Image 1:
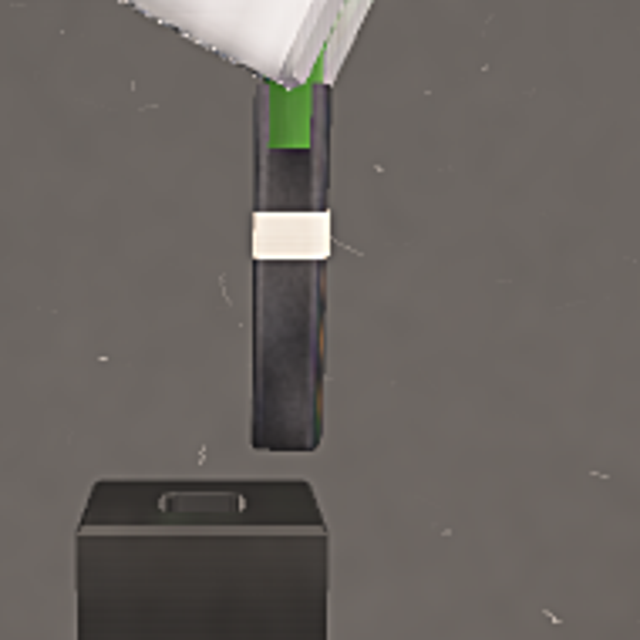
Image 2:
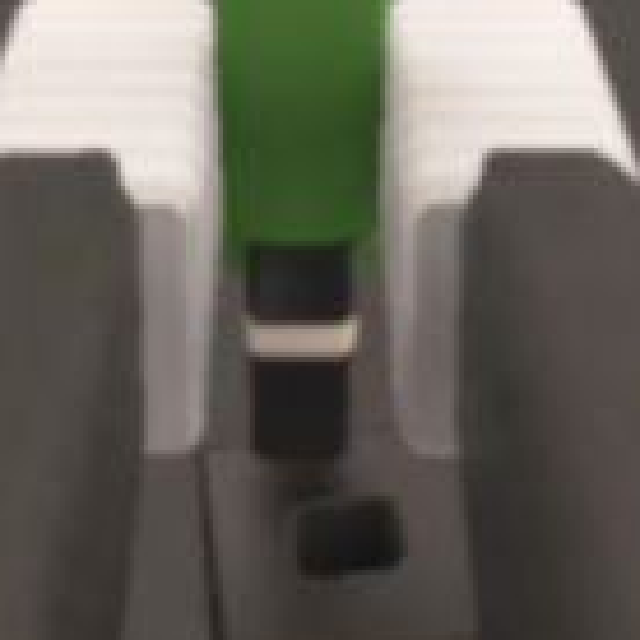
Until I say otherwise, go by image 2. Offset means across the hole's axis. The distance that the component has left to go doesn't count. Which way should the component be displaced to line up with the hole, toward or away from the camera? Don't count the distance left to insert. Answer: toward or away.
toward
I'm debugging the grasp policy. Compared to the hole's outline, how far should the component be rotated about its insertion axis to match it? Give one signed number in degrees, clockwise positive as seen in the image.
-7°
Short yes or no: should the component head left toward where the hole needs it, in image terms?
No
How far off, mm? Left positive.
3 mm
